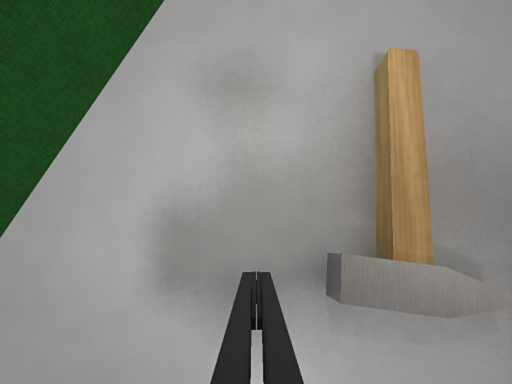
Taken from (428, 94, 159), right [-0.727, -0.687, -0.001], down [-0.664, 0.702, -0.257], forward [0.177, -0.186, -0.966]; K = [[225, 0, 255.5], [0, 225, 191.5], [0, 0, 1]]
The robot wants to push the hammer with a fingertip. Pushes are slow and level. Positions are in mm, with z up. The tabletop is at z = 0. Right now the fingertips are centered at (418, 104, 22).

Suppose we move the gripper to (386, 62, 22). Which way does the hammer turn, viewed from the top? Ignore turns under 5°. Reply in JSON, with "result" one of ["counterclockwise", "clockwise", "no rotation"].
{"result": "no rotation"}

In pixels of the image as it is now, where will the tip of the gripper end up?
(346, 262)
